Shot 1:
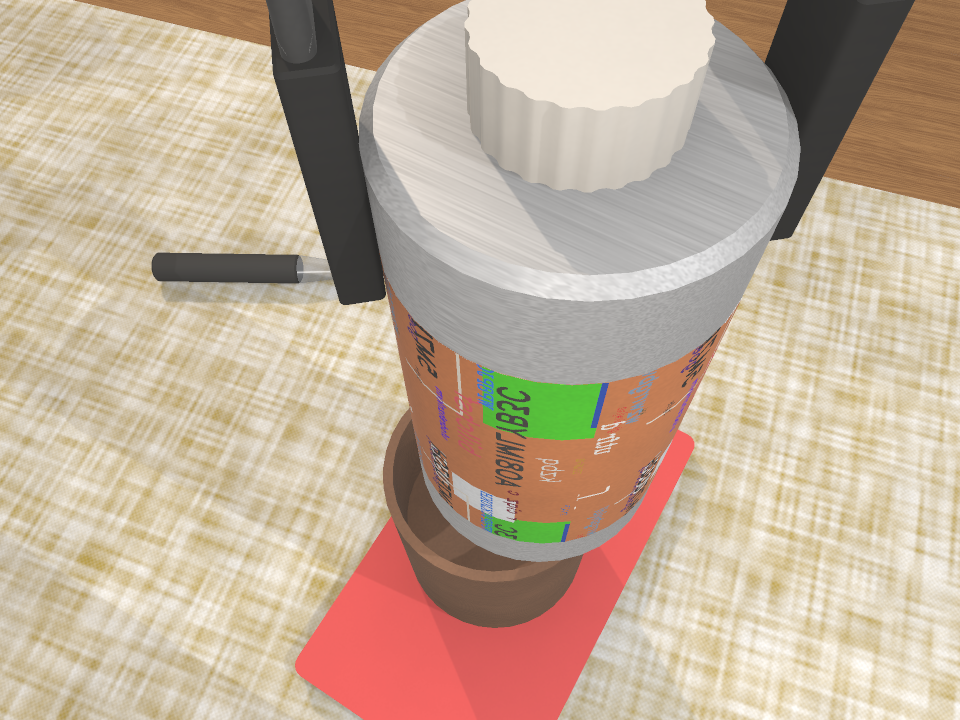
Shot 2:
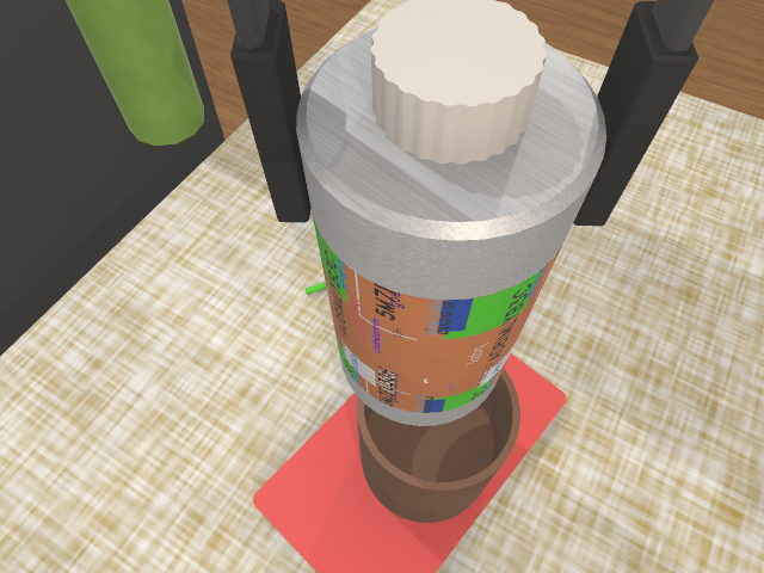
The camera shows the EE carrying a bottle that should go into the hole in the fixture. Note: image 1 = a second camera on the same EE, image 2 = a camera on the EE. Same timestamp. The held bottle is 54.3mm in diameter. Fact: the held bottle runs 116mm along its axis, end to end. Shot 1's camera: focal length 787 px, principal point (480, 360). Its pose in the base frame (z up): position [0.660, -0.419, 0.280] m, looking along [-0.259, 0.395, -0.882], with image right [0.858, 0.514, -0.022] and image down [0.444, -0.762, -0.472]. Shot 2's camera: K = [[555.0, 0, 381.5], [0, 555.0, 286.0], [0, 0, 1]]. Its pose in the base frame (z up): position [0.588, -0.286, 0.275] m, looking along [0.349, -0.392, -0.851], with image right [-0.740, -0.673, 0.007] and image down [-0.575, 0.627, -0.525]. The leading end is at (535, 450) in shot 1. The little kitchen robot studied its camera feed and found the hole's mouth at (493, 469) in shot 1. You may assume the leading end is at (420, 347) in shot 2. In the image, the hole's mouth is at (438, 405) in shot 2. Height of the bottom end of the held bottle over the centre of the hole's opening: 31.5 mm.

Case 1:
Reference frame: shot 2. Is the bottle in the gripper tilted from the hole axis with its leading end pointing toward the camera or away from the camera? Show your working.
Leading end at (420, 347)
50 mm back along its center line: (430, 269)
If it were straight, that would be at (433, 265)
The difference has a component of 5.2 px toward the camera
At about 3.2 px/mm, that's 5.2 / 3.2 = 1.6 mm
Its rear end leans asin(1.6 / 50) = 2° that way, so its leading end points away from the camera
Answer: away
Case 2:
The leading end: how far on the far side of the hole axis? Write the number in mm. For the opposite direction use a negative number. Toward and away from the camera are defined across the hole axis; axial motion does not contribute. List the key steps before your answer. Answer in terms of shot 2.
Shot 2: leading end at (420, 347), hole at (438, 405)
Shot 1: leading end at (535, 450), hole at (493, 469)
Let g be the gap along the axis, d the offset away from shot 2's camera, and s the offset to the right in shot 2
s ≈ -10.2 mm
In shot 2 it looks 16.6 mm out along the axis: 0.35 g + 0.93 d + 0.06 s = 16.6
In shot 1 it looks 4.3 mm out along the axis: 0.35 g - 0.94 d + 0.04 s = 4.3
Solving: g = 31.4 mm, d = 6.7 mm
Answer: 6.7
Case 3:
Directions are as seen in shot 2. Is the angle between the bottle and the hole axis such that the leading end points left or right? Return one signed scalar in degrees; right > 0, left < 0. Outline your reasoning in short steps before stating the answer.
Leading end at (420, 347)
50 mm back along its center line: (430, 269)
If it were straight, that would be at (433, 265)
The difference has a component of 1.9 px left
At about 3.87 px/mm, that's 1.9 / 3.87 = 0.5 mm
Its rear end leans asin(0.5 / 50) = 1° that way, so its leading end points right
Answer: 1
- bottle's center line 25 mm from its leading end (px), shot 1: (541, 402)
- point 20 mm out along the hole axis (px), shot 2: (443, 385)
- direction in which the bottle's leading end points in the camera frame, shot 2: [0.01, 0.50, 0.87]
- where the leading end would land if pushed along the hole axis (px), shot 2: (415, 383)
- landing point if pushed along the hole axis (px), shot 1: (530, 493)
